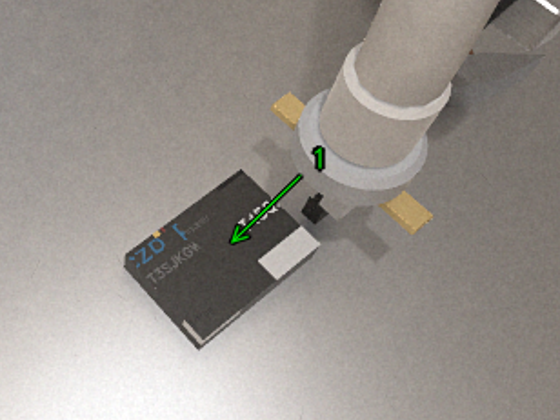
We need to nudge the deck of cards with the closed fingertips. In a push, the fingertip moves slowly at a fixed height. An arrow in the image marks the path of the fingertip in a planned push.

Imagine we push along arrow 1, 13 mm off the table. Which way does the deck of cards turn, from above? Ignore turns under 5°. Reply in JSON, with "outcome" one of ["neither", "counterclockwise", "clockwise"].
{"outcome": "neither"}
